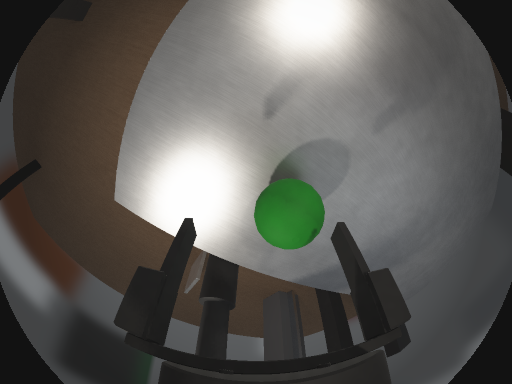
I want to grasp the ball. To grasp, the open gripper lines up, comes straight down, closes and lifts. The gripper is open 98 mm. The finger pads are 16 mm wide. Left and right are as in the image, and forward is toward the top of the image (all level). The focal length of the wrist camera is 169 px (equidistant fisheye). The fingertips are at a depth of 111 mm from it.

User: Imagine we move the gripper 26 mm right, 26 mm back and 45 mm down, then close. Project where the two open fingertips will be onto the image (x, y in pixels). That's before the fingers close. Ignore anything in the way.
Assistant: [239, 216] and [333, 217]

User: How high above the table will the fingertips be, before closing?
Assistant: 41 mm

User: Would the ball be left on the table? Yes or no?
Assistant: No
